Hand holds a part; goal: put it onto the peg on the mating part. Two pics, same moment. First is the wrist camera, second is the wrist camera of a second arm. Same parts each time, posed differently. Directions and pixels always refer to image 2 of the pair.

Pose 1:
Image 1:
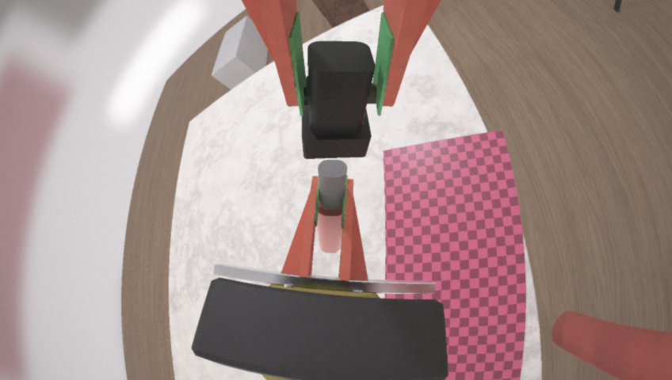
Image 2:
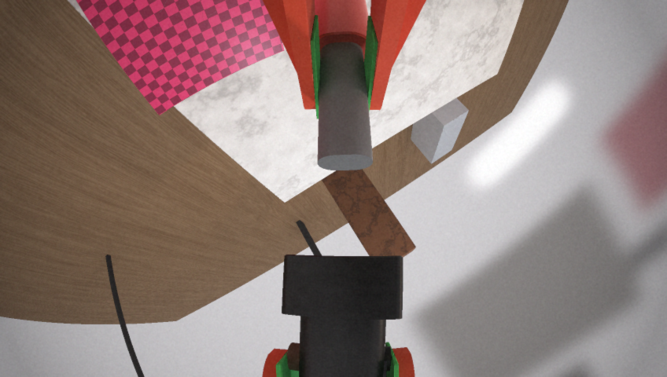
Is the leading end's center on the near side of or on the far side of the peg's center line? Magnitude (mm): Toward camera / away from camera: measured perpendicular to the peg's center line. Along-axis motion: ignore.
0 mm

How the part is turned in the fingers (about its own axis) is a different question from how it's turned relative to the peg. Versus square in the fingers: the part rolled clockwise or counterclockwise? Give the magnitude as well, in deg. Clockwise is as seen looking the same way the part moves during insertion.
Counterclockwise, 4°

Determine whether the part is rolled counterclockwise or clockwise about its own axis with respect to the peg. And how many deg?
Counterclockwise, 4°

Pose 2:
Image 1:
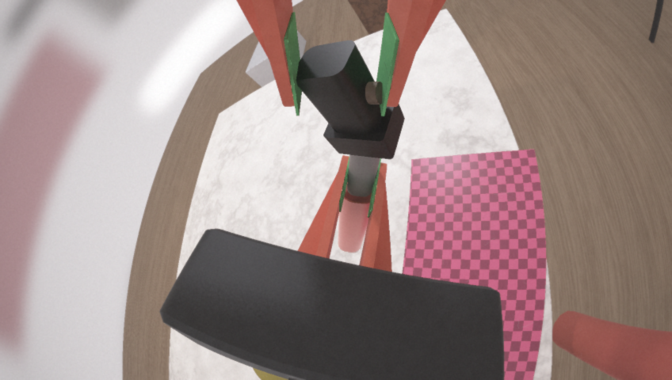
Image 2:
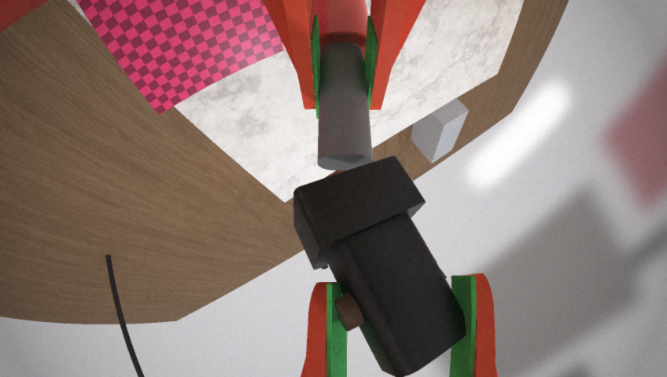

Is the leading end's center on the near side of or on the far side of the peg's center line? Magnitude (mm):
Near side, 3 mm

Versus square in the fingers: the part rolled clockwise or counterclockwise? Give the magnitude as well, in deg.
Clockwise, 23°

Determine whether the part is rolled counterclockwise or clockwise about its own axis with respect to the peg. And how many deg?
Clockwise, 15°

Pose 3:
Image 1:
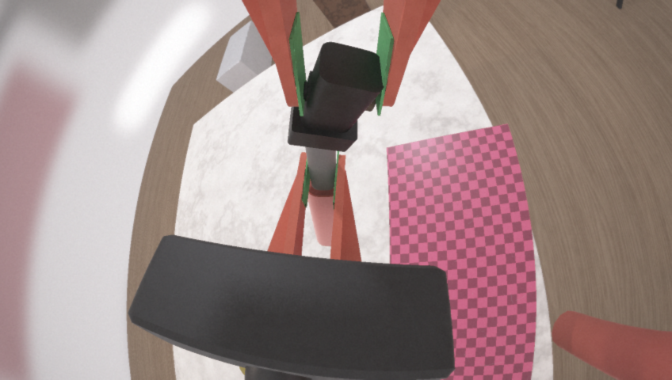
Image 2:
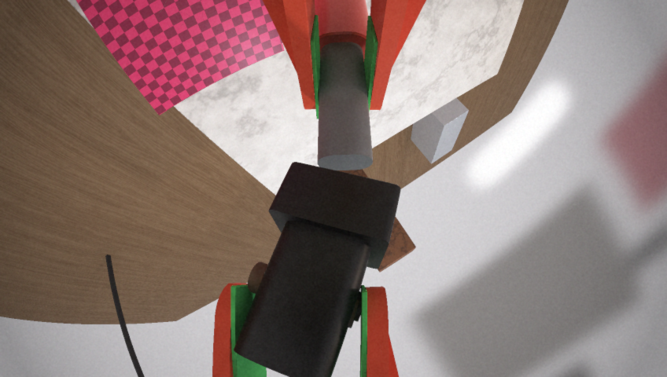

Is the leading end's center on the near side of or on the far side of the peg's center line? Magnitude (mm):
Near side, 2 mm

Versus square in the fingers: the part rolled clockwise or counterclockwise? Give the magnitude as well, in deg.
Clockwise, 2°

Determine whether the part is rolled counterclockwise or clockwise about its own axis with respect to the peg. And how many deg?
0°

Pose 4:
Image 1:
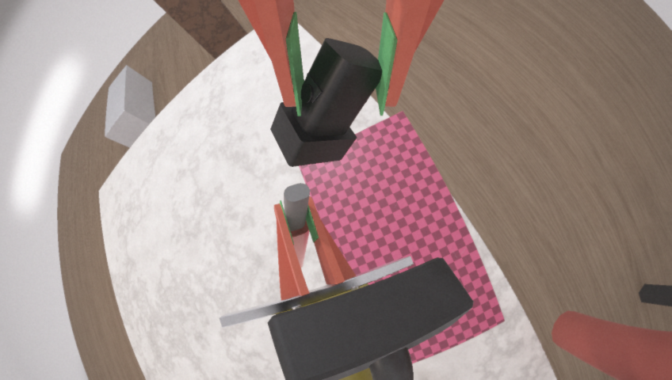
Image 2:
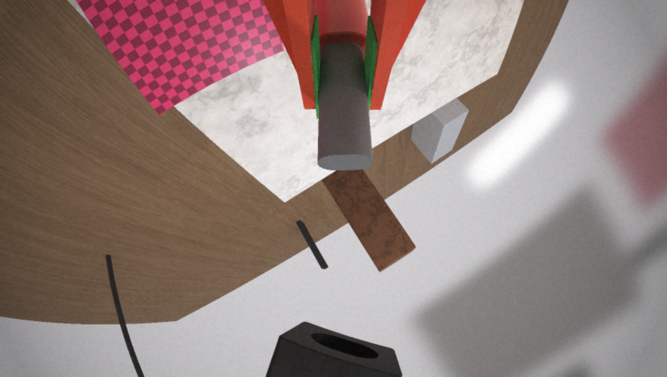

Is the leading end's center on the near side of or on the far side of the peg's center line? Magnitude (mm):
Near side, 5 mm

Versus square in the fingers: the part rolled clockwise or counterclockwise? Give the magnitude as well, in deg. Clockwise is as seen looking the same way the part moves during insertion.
Counterclockwise, 31°

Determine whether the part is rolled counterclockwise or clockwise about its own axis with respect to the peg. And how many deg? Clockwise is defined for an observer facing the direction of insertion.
Counterclockwise, 3°
